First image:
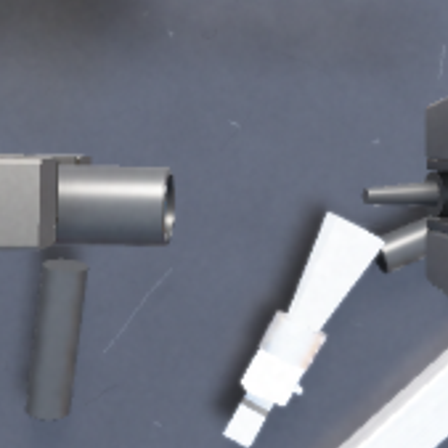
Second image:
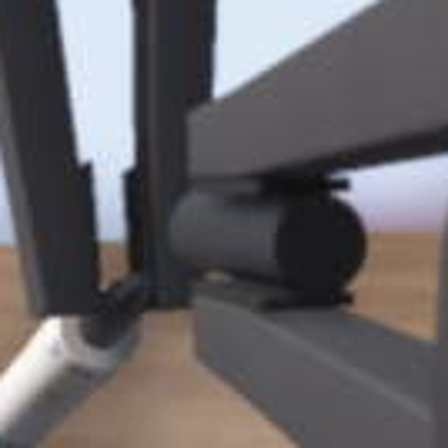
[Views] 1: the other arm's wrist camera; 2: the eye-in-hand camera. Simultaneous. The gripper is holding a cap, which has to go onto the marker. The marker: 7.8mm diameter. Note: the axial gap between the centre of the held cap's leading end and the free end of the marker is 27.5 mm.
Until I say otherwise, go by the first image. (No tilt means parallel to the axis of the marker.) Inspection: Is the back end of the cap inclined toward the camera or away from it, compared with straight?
The back end is inclined 20° away from the camera.
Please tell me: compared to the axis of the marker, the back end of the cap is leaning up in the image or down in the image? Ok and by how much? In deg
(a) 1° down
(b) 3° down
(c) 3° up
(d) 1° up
c
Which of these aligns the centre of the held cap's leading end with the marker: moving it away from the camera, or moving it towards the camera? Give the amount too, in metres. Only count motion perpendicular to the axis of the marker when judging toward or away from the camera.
0.0014 m towards
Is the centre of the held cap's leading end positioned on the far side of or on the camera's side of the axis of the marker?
Far side
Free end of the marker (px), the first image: (365, 196)
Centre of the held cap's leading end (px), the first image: (169, 206)
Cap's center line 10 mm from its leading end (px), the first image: (91, 205)
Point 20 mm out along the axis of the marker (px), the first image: (228, 200)
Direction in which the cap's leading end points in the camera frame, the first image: [0.99, 0.02, 0.14]
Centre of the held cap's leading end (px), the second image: (207, 230)
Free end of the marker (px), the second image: (144, 280)
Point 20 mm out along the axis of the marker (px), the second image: (184, 238)
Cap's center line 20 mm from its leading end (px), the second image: (261, 237)
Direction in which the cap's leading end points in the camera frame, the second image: [-0.31, -0.01, 0.95]
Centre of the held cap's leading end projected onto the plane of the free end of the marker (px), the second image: (149, 289)
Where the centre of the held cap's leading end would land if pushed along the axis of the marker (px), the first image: (361, 200)
